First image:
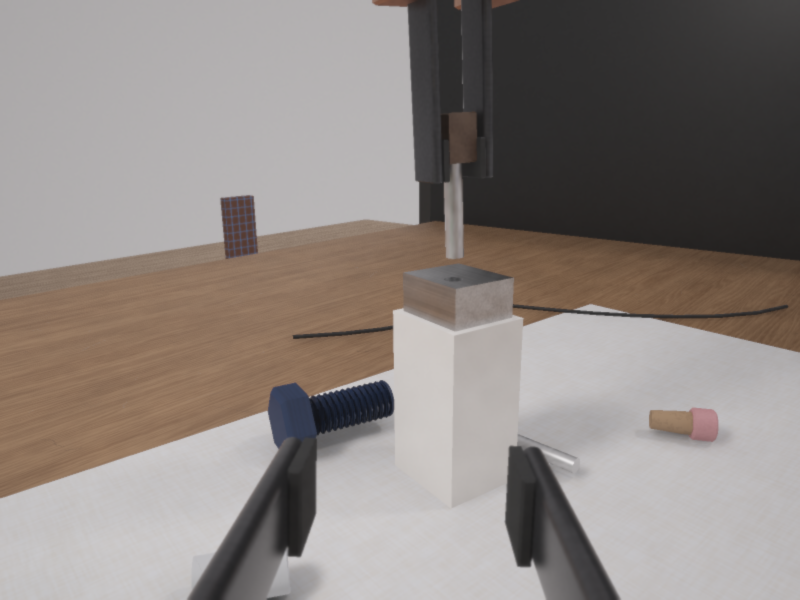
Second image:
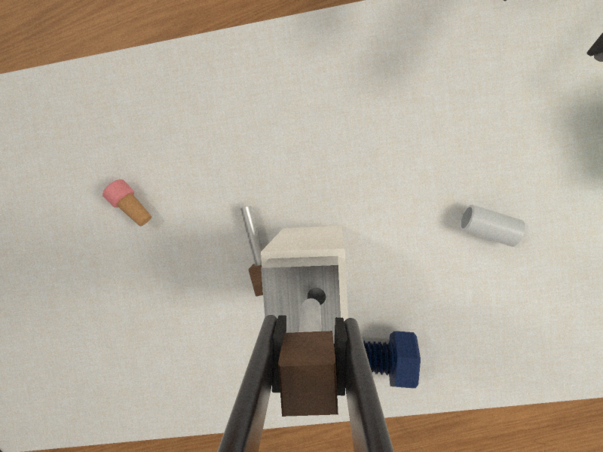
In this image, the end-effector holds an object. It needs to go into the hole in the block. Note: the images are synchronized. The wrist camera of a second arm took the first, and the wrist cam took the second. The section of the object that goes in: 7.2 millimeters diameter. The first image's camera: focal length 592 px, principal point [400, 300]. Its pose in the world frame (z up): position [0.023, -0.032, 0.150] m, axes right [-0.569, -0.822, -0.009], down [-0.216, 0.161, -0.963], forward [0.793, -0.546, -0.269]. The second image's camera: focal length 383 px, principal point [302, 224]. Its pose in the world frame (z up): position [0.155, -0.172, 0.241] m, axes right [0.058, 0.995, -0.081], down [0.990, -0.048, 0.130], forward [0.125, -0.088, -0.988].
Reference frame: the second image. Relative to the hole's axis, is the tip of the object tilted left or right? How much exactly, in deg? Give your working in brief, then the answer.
Tip at [311, 307]
50 mm back along its center line: [308, 377]
If it were straight, that would be at [299, 376]
The difference has a component of 9.8 px right
At about 4.04 px/mm, that's 9.8 / 4.04 = 2.4 mm
Its tail end leans asin(2.4 / 50) = 3° that way, so its tip points left
Answer: 3 deg left
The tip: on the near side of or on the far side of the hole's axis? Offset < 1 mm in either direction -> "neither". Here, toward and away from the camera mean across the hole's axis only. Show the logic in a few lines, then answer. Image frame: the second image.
The second image: tip at [311, 307], hole at [316, 296]
The first image: tip at [454, 256], hole at [453, 279]
Let g be the gap along the axis, d the offset away from the second image's camera, and s the offset to the right in the second image
s ≈ -1.4 mm
In the second image it looks 4.3 mm out along the axis: 0.31 g + 0.95 d + 0.01 s = 4.3
In the first image it looks 9.1 mm out along the axis: 0.97 g + 0.21 d - 0.11 s = 9.1
Solving: g = 8.9 mm, d = 1.6 mm
Answer: Far side
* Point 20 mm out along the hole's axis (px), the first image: [454, 230]
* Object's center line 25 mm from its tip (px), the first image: [453, 194]
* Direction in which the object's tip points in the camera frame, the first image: [0.05, 0.96, 0.29]
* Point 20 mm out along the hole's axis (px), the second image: [313, 314]
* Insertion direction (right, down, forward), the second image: [0.08, -0.13, 0.99]
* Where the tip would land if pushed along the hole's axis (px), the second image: [312, 300]
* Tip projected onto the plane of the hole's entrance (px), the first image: [454, 278]
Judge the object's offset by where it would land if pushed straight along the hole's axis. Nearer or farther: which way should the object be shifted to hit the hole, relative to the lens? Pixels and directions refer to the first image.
Nearer
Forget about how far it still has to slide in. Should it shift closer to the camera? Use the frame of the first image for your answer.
Yes
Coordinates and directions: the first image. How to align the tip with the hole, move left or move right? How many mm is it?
0.5 mm left
